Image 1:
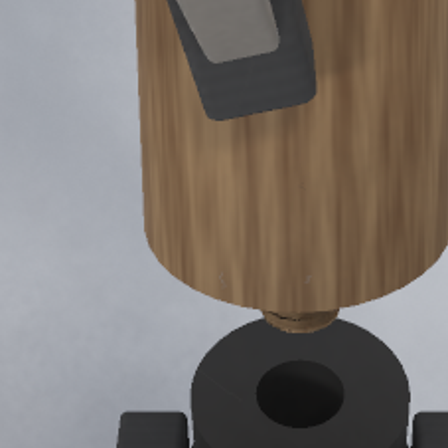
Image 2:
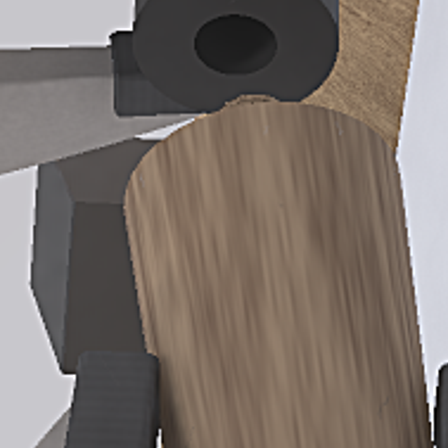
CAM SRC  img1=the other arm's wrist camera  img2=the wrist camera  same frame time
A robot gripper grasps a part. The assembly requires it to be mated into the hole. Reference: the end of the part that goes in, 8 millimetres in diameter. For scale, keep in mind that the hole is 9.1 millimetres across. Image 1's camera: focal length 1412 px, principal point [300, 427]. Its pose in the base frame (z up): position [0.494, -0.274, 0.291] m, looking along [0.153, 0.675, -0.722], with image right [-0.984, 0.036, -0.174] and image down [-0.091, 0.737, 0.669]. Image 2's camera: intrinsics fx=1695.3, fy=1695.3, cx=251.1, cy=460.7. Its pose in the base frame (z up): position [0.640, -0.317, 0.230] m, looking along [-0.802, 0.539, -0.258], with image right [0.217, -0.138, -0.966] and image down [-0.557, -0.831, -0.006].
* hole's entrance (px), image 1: [300, 393]
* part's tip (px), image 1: [300, 309]
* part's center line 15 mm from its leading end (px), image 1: [298, 180]
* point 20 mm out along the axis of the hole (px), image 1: [300, 252]
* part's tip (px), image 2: [251, 118]
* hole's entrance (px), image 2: [235, 45]
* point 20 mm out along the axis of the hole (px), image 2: [231, 186]
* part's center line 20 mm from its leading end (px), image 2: [272, 266]
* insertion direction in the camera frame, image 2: [0.02, -0.85, 0.52]
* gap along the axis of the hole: 10.5 mm
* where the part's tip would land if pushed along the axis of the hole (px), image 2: [253, 46]
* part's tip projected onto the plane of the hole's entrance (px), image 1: [300, 379]
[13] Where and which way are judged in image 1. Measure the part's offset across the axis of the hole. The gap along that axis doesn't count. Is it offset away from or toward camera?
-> Away
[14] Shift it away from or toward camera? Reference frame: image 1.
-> Toward
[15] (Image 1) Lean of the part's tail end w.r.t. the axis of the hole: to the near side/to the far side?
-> far side
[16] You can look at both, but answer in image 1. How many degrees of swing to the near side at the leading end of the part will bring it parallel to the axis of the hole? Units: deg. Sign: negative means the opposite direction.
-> -7
